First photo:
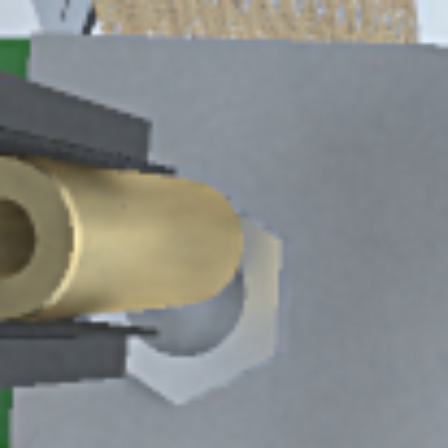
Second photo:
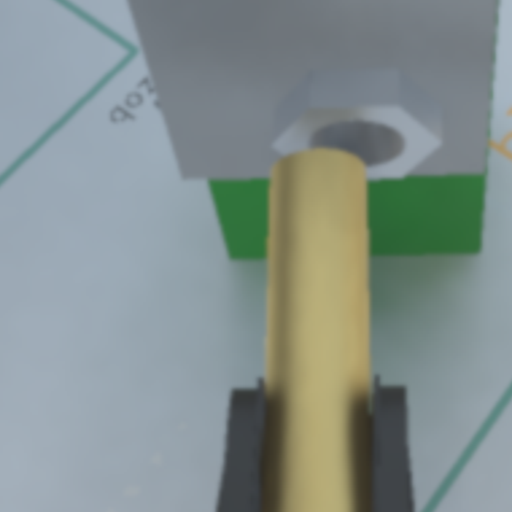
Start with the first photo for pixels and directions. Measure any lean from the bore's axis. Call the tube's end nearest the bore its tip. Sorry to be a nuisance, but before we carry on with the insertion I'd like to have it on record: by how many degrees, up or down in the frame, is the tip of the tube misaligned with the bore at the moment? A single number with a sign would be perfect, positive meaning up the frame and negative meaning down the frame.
+2.2°
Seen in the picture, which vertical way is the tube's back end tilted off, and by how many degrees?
Down, 2.2°
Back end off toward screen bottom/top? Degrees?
Toward screen bottom, 2.2°
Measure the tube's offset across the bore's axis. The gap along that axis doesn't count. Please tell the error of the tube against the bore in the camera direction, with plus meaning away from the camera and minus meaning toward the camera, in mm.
-0.9 mm
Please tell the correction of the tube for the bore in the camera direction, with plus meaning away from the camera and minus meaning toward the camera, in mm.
+0.9 mm
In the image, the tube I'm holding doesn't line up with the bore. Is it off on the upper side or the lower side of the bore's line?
upper
